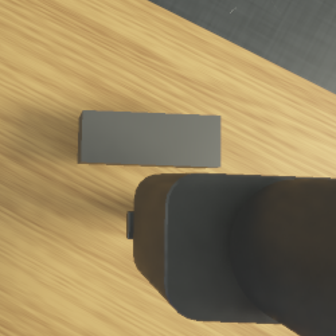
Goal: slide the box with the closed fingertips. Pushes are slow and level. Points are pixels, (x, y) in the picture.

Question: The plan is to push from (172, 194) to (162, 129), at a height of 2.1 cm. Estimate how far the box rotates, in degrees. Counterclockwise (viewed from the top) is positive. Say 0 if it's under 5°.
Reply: 30
